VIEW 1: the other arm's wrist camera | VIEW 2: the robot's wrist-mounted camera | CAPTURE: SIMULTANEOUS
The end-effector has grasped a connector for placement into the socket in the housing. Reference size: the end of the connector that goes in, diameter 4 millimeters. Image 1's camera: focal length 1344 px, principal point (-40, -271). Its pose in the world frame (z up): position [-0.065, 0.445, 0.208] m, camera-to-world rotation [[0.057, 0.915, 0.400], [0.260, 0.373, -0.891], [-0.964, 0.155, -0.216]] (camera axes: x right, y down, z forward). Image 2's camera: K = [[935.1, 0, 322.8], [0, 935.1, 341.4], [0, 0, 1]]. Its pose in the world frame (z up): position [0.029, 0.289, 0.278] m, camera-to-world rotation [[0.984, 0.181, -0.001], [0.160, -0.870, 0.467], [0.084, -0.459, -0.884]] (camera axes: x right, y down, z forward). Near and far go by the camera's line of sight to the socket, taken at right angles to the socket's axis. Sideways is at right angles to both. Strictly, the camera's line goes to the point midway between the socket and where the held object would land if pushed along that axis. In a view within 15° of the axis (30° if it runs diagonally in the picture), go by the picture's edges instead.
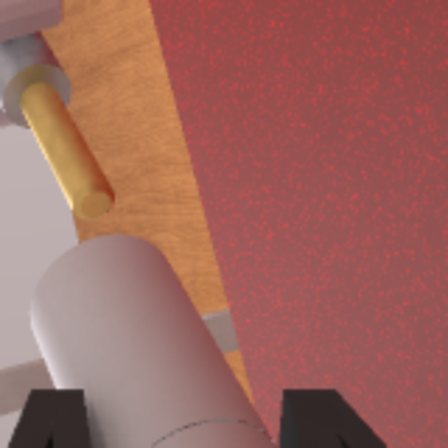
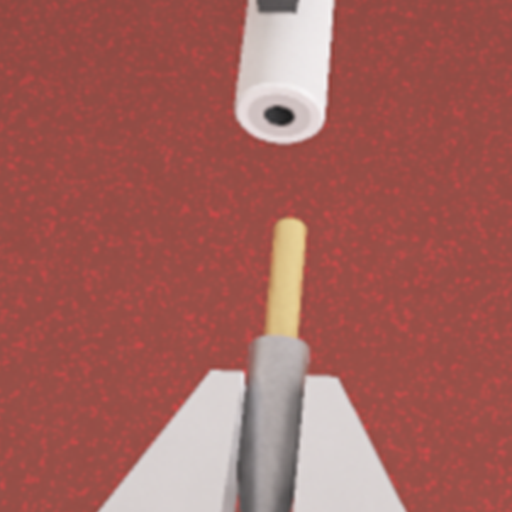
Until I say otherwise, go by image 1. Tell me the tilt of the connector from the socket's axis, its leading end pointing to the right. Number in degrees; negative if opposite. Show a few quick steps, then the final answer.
Leading end at (95, 204)
20 mm back along its center line: (31, 86)
If it were straight, that would be at (31, 86)
The difference has a component of 0.0 px to the left
At about 9.8 px/mm, that's 0.0 / 9.8 = 0.0 mm
Its rear end leans asin(0.0 / 20) = 0° that way
So: 0

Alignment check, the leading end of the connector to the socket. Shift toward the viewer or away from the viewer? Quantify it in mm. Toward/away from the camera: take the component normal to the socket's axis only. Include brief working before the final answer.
Image 1: leading end at (95, 204), socket at (101, 296)
Image 2: leading end at (290, 224), socket at (279, 115)
Let g be the gap along the axis, d the offset away from image 1's camera, and s the offset to the right in image 1
s ≈ 3.1 mm
In image 1 it looks 6.8 mm out along the axis: 0.69 g - 0.72 d + 0.01 s = 6.8
In image 2 it looks 13.4 mm out along the axis: 0.77 g + 0.2 d + 0.61 s = 13.4
Solving: g = 13.9 mm, d = 3.9 mm
So: 3.9 mm toward

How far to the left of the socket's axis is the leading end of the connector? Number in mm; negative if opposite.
-3.1

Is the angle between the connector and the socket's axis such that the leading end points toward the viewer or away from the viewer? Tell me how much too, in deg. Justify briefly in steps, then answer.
Leading end at (95, 204)
20 mm back along its center line: (31, 86)
If it were straight, that would be at (31, 86)
The difference has a component of 0.0 px away from the viewer
At about 8.23 px/mm, that's 0.0 / 8.23 = 0.0 mm
Its rear end leans asin(0.0 / 20) = 0° that way
So: 0°
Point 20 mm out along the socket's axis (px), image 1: (28, 149)
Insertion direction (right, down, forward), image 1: [0.24, 0.28, -0.93]
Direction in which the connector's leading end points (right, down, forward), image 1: [0.24, 0.28, -0.93]
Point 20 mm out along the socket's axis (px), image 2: (266, 244)
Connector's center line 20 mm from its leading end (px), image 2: (278, 364)
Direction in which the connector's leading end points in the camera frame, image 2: [0.06, -0.89, 0.45]
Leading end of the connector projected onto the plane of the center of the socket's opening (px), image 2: (298, 138)
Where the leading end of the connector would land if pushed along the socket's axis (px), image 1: (153, 312)

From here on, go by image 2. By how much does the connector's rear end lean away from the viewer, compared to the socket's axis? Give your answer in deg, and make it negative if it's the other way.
0

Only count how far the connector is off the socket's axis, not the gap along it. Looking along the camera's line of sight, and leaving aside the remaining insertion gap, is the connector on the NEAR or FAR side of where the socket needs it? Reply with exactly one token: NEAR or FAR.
FAR

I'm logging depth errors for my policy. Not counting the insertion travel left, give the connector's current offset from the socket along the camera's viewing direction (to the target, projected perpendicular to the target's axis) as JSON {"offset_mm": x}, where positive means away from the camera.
{"offset_mm": 4.2}
